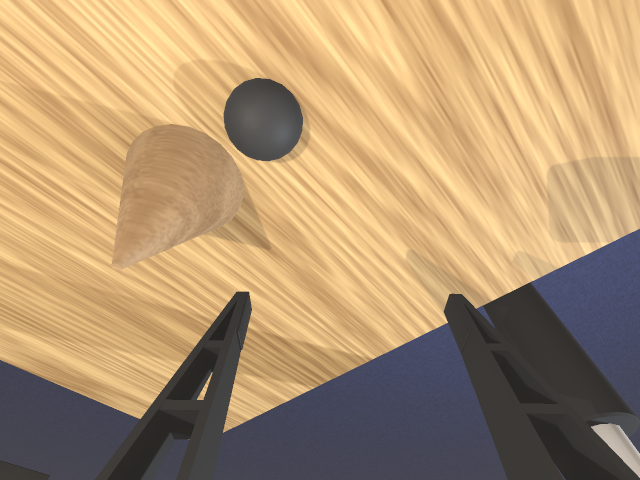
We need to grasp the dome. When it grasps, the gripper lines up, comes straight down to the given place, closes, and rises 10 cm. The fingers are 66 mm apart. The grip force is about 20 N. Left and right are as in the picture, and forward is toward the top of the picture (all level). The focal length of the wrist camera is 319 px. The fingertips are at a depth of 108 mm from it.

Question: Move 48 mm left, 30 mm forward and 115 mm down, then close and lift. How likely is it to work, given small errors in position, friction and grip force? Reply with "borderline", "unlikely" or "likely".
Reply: borderline

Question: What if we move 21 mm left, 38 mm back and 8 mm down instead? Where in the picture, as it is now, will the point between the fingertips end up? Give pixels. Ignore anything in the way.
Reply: (293, 351)

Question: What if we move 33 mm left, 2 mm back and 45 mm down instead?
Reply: (269, 232)

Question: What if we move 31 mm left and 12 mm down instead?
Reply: (261, 277)

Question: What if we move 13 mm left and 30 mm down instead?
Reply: (311, 249)

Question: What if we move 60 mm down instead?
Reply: (340, 213)

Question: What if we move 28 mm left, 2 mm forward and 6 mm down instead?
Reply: (267, 285)

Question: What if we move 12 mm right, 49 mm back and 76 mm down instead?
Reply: (355, 268)
